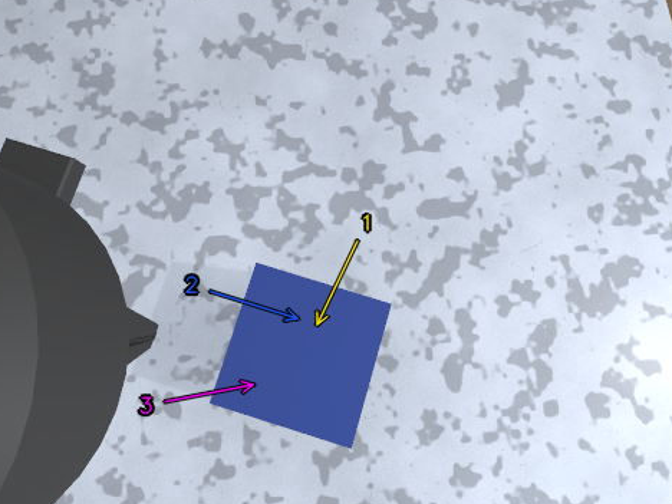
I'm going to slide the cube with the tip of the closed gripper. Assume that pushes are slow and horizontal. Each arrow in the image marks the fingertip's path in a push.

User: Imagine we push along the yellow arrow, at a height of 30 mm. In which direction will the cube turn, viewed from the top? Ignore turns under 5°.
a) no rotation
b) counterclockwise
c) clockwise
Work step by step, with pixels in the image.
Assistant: The push goes from [357, 240] to [317, 324].
In the image, it goes mostly down.
The center of mass is at [304, 347].
The push's line passes through the center of mass.
Pushing down, through the center of mass, slides it with almost no turn.
Answer: a
